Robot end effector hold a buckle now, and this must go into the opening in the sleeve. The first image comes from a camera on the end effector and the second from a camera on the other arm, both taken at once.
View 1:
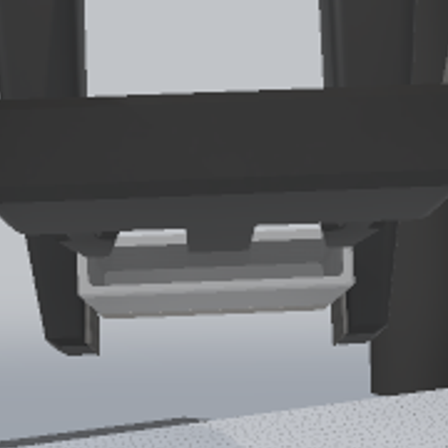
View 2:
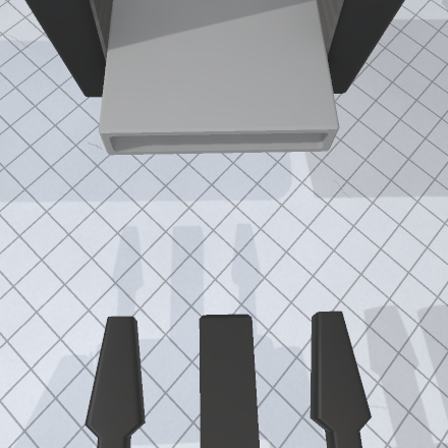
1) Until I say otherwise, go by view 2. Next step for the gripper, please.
It's lined up and straight, so guide it straight in.
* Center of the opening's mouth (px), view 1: (215, 261)
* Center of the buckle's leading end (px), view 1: (217, 231)
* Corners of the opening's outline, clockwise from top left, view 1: (86, 247), (342, 237), (344, 276), (88, 286)
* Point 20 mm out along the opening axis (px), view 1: (217, 239)
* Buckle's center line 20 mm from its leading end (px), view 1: (220, 197)
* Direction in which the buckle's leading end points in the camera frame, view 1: [-0.02, 0.05, 1.00]
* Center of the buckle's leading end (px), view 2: (225, 316)
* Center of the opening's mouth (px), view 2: (219, 142)
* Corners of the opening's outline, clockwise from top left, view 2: (108, 136), (329, 132), (322, 148), (114, 152)
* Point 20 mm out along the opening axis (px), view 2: (223, 273)
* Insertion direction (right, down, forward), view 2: [-0.02, -0.87, 0.49]
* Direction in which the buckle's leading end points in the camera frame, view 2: [-0.02, -0.87, 0.49]
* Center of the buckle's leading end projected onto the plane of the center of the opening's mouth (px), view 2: (219, 142)
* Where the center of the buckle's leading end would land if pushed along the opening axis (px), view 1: (215, 261)
